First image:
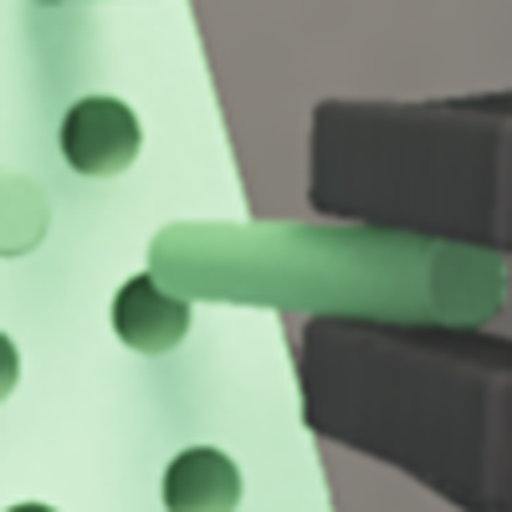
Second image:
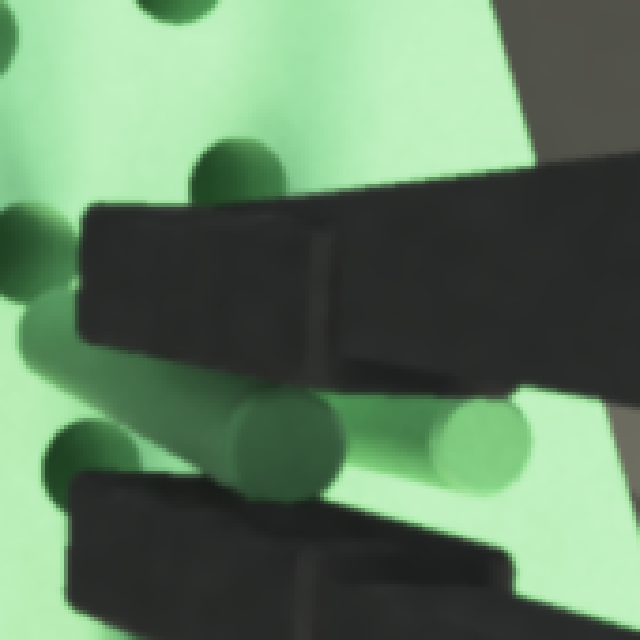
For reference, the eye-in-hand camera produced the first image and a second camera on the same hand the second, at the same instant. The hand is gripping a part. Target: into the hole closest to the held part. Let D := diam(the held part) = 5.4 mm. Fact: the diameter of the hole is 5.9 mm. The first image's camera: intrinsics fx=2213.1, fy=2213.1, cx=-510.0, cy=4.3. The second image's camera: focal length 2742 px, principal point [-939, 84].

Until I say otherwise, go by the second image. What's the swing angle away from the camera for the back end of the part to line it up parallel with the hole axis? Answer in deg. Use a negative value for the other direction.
6
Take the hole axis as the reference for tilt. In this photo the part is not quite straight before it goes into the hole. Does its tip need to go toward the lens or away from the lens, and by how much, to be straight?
Toward the lens, 6°
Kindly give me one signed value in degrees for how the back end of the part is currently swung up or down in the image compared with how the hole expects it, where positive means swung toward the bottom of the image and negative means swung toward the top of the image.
+5°
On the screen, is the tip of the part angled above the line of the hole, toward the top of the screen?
Yes
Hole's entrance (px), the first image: [151, 312]
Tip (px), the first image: [179, 259]
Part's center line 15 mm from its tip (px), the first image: [309, 269]
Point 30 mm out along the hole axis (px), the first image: [361, 388]
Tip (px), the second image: [64, 335]
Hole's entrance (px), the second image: [29, 253]
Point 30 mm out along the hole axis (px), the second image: [325, 294]
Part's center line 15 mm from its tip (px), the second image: [164, 386]
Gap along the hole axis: 5 mm
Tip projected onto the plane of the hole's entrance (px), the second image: [27, 327]
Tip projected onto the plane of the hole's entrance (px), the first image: [153, 252]
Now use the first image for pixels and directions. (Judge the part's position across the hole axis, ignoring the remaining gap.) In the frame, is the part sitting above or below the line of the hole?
Above
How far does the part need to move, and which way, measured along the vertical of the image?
4 mm toward the bottom
